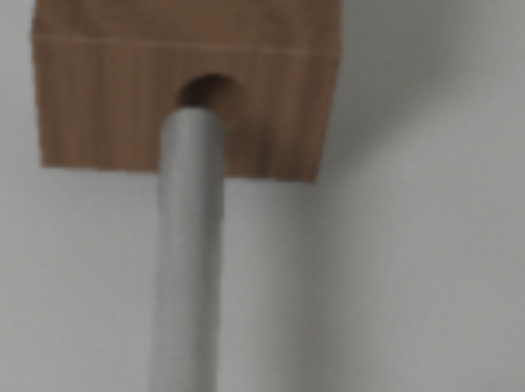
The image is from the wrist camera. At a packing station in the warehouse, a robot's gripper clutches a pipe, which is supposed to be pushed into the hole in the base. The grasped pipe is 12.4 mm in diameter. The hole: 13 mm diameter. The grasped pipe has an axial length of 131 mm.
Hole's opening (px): [213, 103]
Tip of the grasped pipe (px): [194, 132]
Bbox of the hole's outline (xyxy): [180, 78, 246, 128]
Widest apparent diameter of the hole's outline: 65 px
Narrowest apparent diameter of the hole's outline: 50 px
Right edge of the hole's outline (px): [246, 105]
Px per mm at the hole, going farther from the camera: 3.9
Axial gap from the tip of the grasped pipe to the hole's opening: 10 mm
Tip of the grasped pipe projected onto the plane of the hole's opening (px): [196, 95]
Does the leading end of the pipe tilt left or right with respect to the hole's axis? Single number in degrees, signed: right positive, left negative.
0
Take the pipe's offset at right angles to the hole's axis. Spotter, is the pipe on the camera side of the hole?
Yes
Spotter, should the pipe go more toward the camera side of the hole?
No
